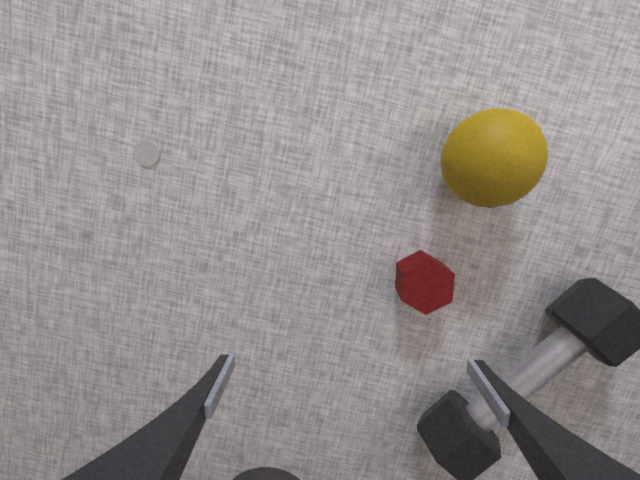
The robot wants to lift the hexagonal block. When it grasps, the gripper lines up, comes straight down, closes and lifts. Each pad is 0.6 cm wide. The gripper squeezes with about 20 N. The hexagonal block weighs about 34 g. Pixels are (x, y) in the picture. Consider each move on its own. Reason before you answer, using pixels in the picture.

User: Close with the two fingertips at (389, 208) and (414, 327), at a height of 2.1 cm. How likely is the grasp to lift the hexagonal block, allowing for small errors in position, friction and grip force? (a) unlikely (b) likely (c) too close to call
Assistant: Way in: clear.
The fingers overlap it by 0.8 cm from their tips.
They meet a corner or a slope.
That's too steep for friction to hold.
Answer: a

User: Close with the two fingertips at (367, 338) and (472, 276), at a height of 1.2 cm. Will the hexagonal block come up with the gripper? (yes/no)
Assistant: Way in: clear.
The fingers overlap it by 1.7 cm from their tips.
They only catch its edge, so the first finger pushes it aside.
Answer: no

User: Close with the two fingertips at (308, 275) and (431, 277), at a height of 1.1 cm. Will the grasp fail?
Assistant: Way in: a finger hits the hexagonal block at (439, 282).
Answer: Yes.

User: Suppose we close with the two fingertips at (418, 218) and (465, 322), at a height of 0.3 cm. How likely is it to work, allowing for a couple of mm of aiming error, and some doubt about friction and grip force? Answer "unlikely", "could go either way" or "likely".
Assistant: Way in: clear.
The fingers overlap it by 2.6 cm from their tips.
They only catch its edge, so the first finger pushes it aside.
Answer: unlikely

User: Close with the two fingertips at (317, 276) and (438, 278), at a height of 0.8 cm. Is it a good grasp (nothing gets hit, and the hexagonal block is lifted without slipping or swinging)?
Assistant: Way in: a finger hits the hexagonal block at (447, 284).
Answer: No
